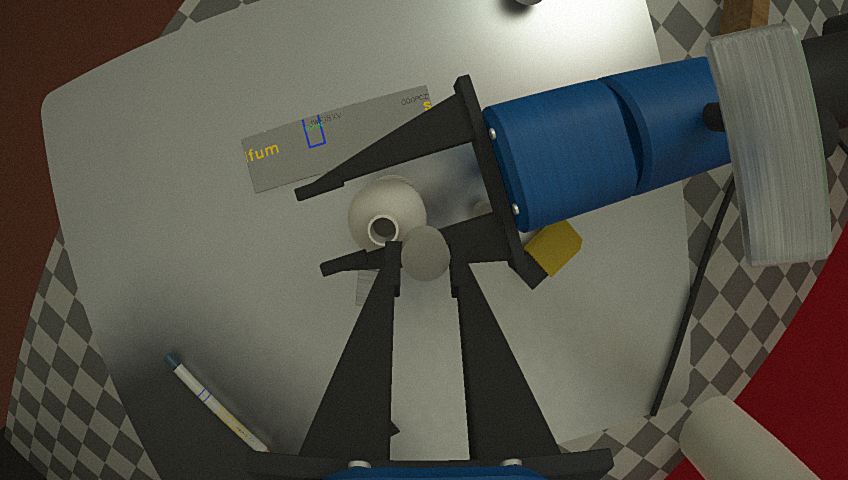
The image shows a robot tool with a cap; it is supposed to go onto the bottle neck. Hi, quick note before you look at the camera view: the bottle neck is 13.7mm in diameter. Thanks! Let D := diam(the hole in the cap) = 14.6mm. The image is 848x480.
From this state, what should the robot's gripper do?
Move the cap 17.1 mm to the left and 5.5 mm toward the top of the picture. Then slide it straight on.
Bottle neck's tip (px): (383, 230)
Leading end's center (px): (423, 247)
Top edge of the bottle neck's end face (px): (382, 214)
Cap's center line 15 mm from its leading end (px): (425, 254)
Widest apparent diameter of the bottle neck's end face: 32 px
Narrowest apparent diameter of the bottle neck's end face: 31 px
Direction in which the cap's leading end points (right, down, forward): [-0.04, -0.18, 0.98]
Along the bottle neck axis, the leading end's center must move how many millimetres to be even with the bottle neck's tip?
Unclear when looking along the axis: probably 0 to 17 mm. A side view would settle it.
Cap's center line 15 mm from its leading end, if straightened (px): (425, 254)
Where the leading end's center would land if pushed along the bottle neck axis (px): (422, 242)
